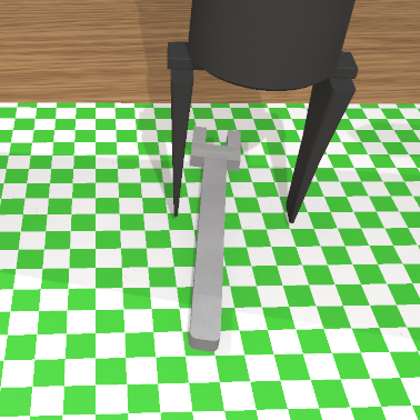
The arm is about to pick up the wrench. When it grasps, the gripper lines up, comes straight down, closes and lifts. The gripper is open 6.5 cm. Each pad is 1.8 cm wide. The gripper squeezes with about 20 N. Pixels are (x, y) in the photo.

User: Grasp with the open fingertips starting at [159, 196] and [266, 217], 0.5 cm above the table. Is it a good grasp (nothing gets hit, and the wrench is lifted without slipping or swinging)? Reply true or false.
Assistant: true
